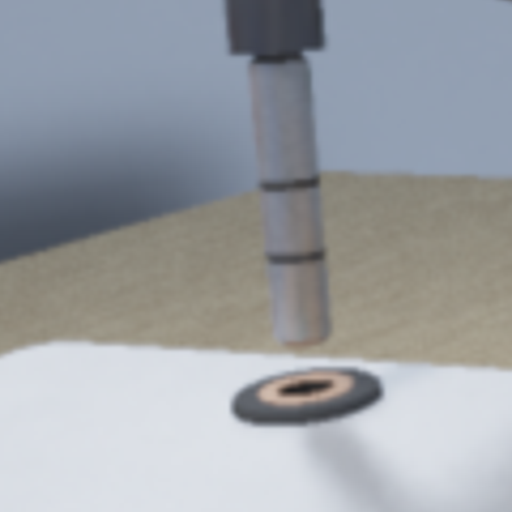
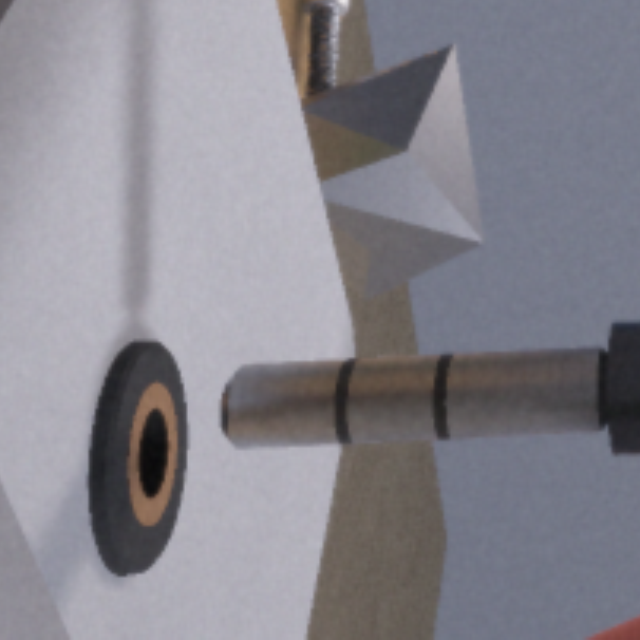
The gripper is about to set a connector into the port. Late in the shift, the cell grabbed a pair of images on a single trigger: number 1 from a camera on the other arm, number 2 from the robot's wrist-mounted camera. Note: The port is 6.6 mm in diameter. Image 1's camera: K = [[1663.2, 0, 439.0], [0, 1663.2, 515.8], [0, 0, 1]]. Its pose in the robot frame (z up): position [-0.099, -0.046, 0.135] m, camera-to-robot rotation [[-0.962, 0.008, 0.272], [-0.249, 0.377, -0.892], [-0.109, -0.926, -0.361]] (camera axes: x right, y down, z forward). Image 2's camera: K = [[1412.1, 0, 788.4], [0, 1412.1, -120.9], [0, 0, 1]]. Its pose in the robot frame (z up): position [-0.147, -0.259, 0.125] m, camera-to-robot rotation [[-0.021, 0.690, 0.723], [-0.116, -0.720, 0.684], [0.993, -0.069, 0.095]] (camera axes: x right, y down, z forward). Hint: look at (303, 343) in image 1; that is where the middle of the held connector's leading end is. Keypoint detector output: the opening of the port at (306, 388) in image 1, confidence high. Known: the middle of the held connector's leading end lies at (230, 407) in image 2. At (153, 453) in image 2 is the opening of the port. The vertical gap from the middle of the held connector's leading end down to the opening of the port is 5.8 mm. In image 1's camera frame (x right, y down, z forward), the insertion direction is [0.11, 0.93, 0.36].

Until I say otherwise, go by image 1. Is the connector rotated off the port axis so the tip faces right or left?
left
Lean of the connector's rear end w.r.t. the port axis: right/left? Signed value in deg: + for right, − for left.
3
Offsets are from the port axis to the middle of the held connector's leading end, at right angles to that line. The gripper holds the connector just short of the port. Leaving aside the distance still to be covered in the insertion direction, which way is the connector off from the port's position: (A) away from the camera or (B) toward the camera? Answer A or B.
B
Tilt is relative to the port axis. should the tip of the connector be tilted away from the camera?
yes
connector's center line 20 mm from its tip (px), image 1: (286, 152)
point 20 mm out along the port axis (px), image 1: (279, 207)
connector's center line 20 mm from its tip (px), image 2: (486, 394)
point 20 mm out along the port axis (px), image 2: (415, 425)
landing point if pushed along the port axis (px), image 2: (153, 414)
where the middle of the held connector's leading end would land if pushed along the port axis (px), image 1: (311, 394)
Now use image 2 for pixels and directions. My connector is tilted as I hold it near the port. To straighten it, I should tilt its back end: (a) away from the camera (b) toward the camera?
a
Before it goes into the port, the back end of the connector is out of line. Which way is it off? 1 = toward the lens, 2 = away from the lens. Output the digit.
1
